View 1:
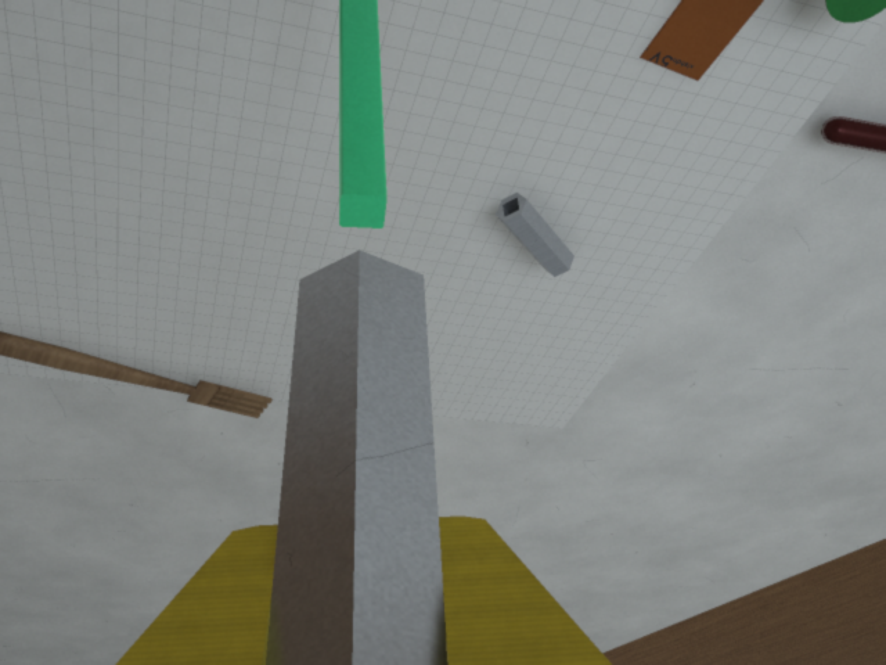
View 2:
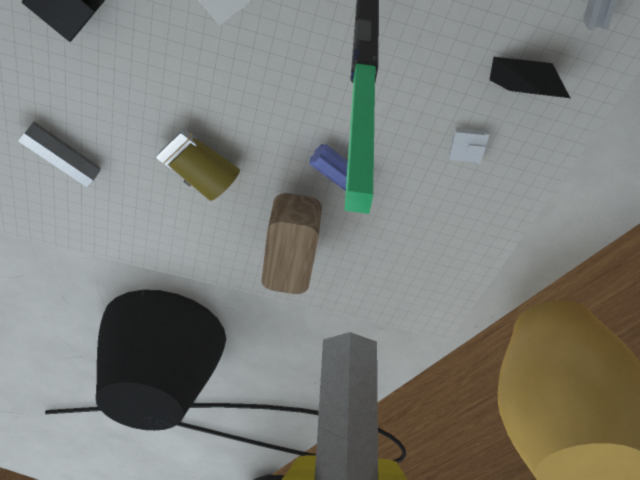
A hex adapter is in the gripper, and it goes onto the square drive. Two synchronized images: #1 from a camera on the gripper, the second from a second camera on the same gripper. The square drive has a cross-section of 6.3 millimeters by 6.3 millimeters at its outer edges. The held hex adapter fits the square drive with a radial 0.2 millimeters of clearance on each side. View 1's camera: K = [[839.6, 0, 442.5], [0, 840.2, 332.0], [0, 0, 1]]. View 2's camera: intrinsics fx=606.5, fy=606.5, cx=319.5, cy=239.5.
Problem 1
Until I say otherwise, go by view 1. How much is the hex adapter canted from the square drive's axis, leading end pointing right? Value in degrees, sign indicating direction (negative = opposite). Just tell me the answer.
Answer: 1.3
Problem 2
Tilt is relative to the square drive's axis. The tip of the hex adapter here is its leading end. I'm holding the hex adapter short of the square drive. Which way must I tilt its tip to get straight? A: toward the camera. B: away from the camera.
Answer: A
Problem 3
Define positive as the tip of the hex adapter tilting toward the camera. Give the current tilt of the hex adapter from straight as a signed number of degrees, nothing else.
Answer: -6.6
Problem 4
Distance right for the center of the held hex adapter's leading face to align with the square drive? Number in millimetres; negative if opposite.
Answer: 0.1
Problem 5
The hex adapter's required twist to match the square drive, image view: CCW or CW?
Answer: CW
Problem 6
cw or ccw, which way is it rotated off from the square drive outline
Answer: ccw
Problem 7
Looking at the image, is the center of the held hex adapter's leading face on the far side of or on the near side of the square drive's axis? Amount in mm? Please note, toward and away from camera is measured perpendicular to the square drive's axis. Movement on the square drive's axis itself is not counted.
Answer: 17.9 mm to the near side
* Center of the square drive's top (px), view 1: [362, 211]
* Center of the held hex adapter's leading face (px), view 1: [364, 300]
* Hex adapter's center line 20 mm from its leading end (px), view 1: [362, 464]
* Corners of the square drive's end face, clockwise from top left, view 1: [341, 194], [387, 196], [383, 228], [339, 226]
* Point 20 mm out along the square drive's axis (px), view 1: [365, 324]
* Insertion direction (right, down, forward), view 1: [-0.07, -0.80, 0.60]
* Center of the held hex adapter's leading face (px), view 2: [349, 347]
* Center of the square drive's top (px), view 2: [358, 202]
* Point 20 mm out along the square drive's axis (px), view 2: [356, 259]
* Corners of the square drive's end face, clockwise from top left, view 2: [347, 190], [373, 194], [369, 214], [344, 210]
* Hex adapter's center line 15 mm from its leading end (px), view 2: [348, 409]
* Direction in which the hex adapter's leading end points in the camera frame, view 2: [0.05, -0.76, 0.65]
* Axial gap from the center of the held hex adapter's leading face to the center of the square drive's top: 30.7 mm
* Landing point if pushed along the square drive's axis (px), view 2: [354, 254]
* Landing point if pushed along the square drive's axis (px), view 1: [359, 108]
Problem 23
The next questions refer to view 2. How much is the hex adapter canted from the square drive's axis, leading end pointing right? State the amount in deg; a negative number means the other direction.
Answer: -1.1
